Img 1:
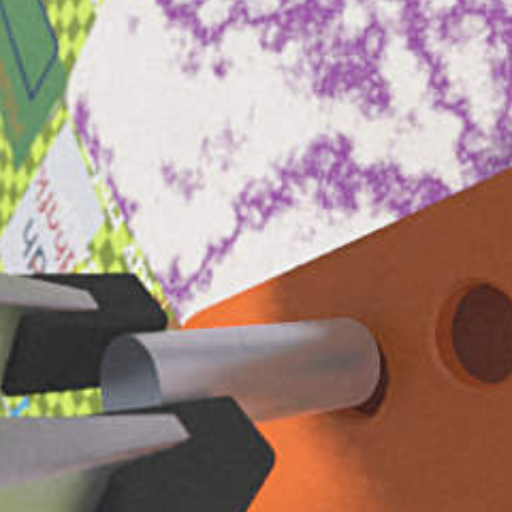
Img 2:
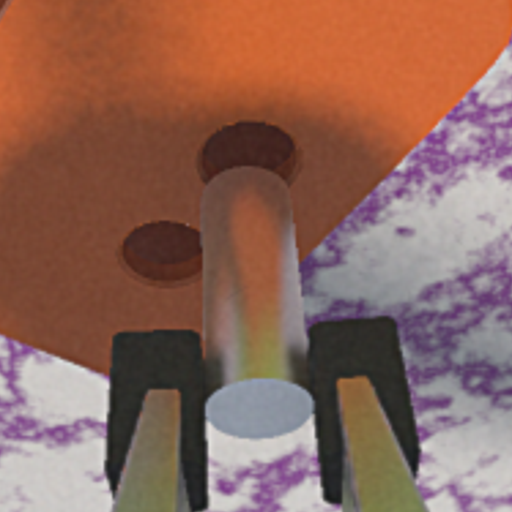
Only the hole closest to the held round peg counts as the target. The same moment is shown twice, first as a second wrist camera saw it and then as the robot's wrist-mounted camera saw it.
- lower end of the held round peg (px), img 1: (345,362)
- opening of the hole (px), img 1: (348,374)
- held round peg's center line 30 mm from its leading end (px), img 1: (185,383)
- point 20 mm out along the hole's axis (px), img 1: (254,389)
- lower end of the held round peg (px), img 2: (246,199)
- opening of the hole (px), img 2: (249,162)
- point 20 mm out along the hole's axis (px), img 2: (256,258)
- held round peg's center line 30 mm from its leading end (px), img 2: (255,357)
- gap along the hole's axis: 4 mm
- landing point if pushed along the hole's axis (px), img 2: (244,181)
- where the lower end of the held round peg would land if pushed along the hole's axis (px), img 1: (363,359)
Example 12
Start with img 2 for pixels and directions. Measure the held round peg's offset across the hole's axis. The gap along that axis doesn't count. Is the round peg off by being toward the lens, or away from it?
Away from the lens, 4 mm.
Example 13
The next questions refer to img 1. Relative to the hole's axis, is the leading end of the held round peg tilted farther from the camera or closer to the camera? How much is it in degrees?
0.0°
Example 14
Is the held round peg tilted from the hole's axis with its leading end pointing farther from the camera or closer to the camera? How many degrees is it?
0.0°
